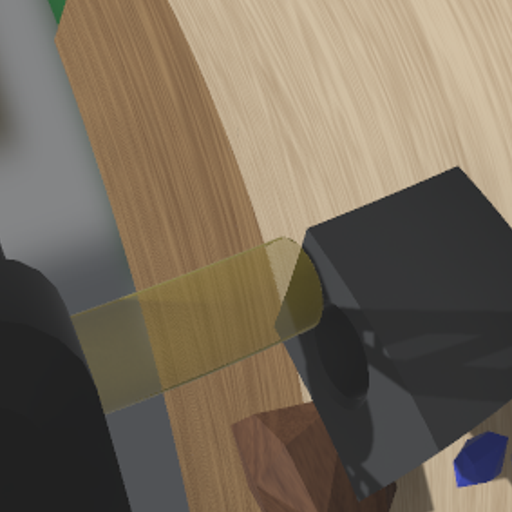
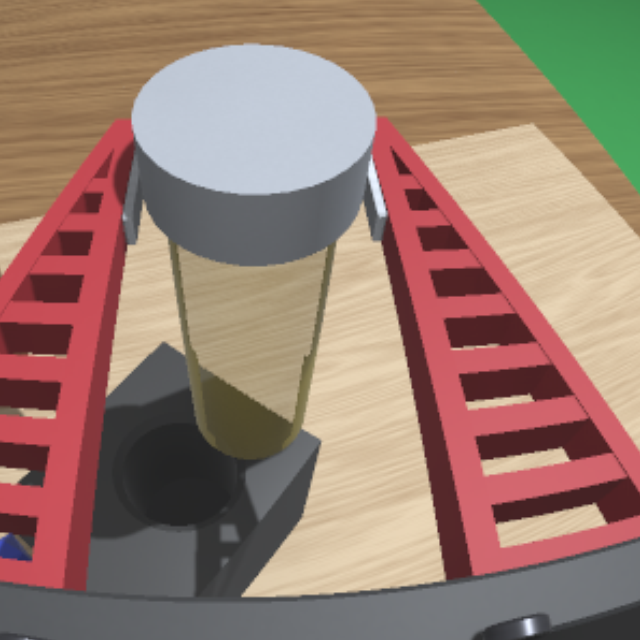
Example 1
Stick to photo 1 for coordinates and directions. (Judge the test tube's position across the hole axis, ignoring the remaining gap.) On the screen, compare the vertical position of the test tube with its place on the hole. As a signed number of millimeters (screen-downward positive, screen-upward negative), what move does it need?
+21.7 mm

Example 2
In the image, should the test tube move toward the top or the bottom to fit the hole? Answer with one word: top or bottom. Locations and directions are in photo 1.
bottom

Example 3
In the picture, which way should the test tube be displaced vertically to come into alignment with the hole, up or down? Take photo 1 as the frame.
Down

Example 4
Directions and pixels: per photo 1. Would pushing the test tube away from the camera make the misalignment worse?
Yes

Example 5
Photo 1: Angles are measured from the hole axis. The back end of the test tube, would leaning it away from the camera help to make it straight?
Yes

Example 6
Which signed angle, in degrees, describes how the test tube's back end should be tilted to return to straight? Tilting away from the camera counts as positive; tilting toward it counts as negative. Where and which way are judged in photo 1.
+2°

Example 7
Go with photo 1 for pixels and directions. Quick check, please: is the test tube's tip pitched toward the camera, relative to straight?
No
